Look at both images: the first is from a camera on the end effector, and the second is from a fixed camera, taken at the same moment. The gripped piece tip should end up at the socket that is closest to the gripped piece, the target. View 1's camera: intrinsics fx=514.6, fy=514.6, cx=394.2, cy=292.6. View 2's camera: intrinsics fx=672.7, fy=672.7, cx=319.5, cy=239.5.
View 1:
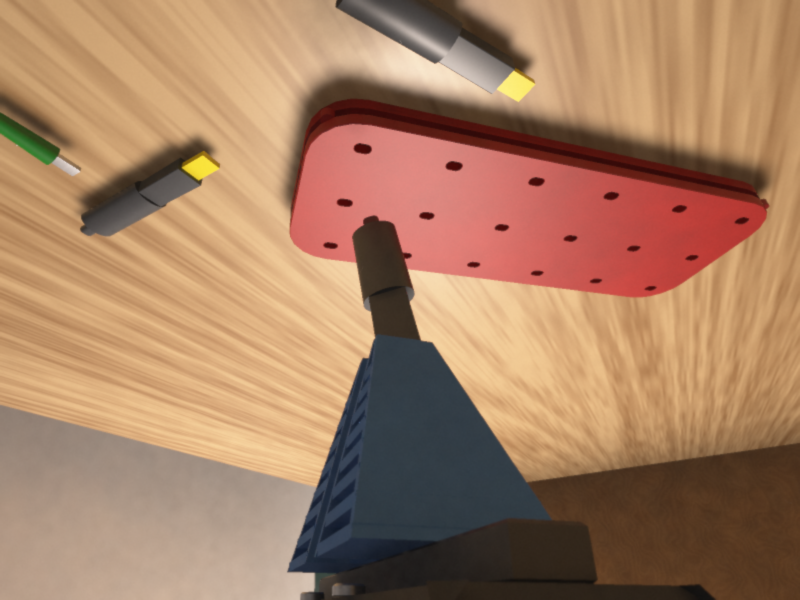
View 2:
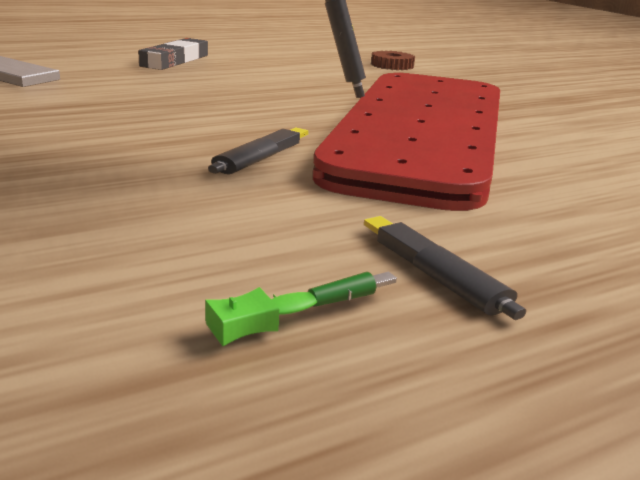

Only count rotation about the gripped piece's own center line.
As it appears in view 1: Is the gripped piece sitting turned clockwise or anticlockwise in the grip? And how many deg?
anticlockwise, 29°

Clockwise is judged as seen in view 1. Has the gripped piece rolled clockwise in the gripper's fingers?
no

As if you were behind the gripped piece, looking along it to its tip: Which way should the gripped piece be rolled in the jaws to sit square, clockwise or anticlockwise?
clockwise
